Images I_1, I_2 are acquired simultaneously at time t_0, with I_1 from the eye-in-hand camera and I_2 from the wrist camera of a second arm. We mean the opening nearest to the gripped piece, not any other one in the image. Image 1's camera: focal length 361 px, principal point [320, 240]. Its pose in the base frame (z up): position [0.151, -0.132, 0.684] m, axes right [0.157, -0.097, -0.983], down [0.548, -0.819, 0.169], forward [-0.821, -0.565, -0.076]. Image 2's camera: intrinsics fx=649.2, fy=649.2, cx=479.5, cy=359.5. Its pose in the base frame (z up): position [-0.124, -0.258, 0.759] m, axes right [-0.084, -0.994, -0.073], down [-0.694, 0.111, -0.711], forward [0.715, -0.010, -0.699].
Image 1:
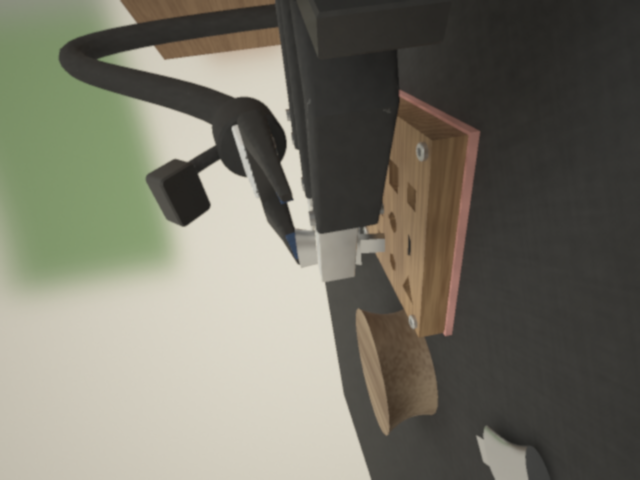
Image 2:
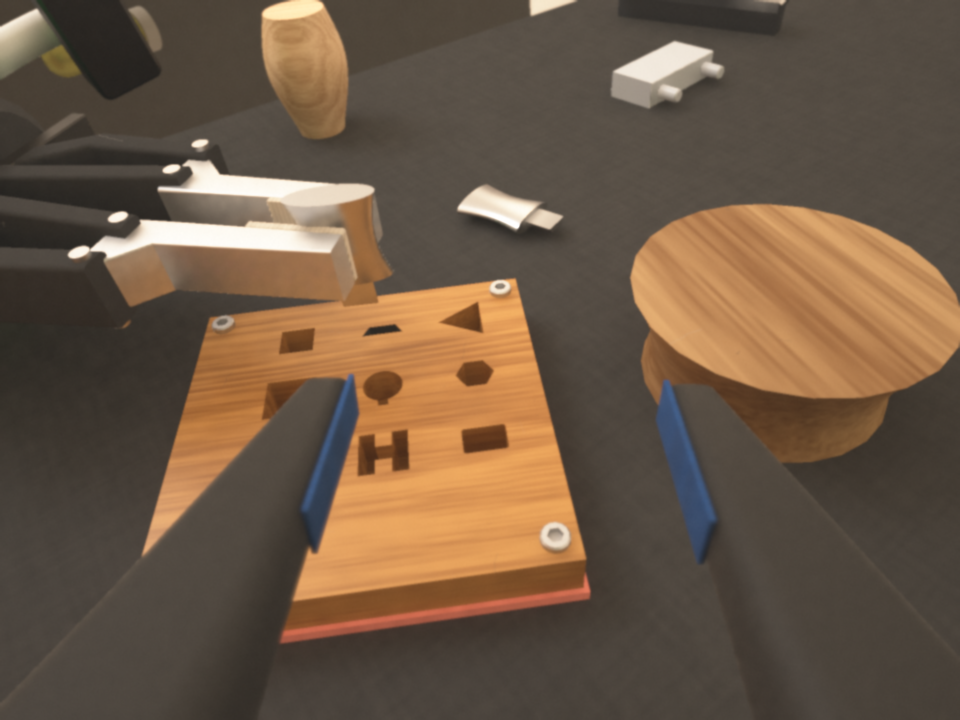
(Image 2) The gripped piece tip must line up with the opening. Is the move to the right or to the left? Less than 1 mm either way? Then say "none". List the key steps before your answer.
Tip at [361, 301], opening at [382, 329]
Gap along the axis ≈ 11.6 mm
Pushed straight in, it lands at [369, 331]
Its miss has a component of 13.2 px to the left
Scale that way ≈ 3.38 px/mm
Offset = 13.2 / 3.38 = 3.9 mm
=> right
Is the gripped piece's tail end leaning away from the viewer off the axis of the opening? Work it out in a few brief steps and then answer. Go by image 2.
If it were straight, the gripped piece would be seen about 52° from end-on
It's seen about 42° from end-on
Its tail end leans 52 - 42 = 10° toward the viewer, so its tip points away from the viewer
=> no
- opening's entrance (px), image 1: [409, 246]
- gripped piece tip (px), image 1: [384, 243]
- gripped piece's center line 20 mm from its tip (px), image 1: [340, 246]
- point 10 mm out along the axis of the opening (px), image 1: [388, 250]
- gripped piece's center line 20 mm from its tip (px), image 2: [345, 252]
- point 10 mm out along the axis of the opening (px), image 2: [376, 304]
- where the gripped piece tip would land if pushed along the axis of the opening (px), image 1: [409, 239]
